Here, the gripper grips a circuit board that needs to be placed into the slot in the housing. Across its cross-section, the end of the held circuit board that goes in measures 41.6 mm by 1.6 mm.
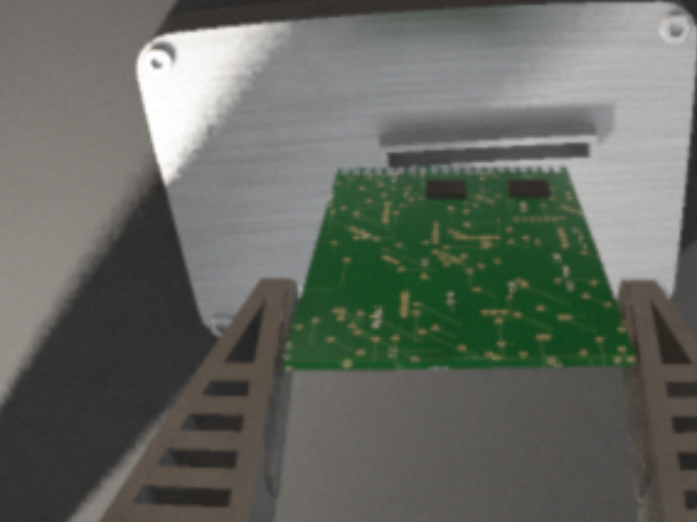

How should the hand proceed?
Swing the circuit board's rear end 10° away from the camera, pivoting on its tip. Turn it 3° counterclockwise, as seen from its rear end. Move the circuit board 8 mm right and 13 mm away from the camera. Then guide it straight in.
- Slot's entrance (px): (489, 154)
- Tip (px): (452, 170)
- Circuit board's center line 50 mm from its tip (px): (457, 298)
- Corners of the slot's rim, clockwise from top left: (387, 153), (590, 142), (589, 157), (388, 168)
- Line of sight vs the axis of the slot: 29°
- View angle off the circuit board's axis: 20°
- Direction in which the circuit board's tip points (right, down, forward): [0.00, -0.48, 0.88]
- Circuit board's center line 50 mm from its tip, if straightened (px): (461, 352)
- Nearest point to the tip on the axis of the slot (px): (498, 225)
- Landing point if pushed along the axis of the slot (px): (448, 103)
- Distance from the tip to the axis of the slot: 15 mm
